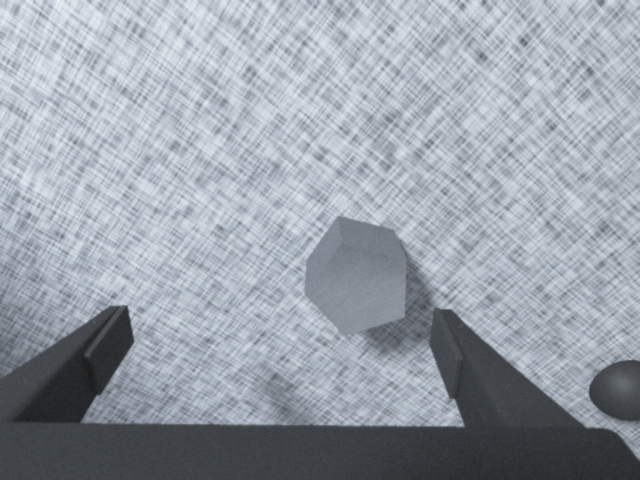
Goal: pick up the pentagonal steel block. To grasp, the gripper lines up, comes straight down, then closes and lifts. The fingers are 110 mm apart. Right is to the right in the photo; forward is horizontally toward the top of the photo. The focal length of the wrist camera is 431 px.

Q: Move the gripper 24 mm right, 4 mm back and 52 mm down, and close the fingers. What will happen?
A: It's held firmly, and lifts cleanly.

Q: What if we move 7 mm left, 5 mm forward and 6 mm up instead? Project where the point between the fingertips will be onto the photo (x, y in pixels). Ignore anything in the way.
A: [260, 322]

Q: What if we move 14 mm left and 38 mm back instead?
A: [249, 404]

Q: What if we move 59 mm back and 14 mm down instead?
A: [288, 415]

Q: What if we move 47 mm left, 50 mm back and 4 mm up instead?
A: [169, 434]
